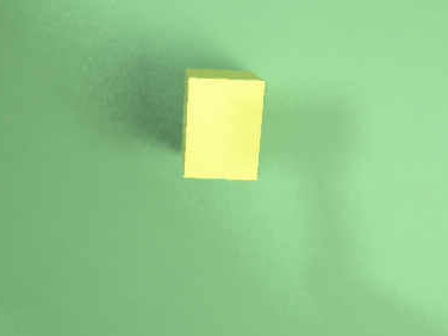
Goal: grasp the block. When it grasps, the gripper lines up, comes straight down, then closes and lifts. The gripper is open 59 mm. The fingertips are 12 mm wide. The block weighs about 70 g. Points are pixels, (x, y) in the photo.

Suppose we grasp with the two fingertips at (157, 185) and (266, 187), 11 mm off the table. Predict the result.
The fingers miss it, and close on air.
